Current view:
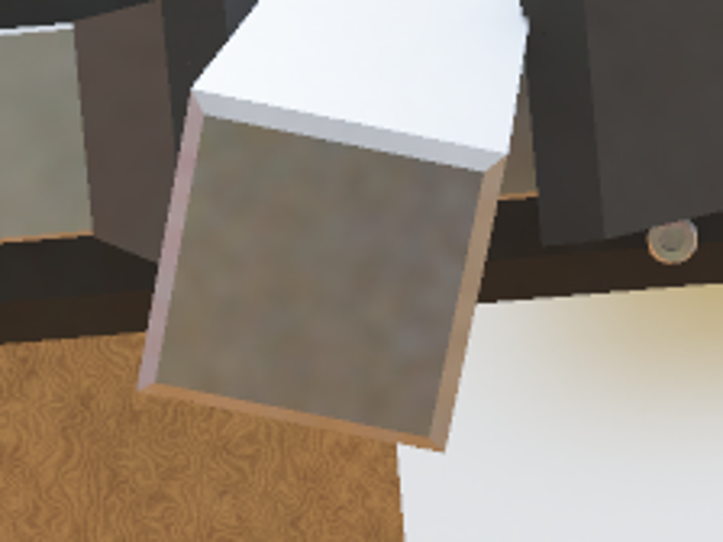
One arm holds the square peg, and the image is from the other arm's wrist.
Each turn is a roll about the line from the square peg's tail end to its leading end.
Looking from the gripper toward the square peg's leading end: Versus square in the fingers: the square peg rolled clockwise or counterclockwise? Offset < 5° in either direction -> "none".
Counterclockwise
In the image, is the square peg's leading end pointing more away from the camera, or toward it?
Toward
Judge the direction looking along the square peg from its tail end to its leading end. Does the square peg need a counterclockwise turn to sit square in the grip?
No
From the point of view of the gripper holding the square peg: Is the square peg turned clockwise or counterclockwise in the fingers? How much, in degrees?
Counterclockwise, 17°
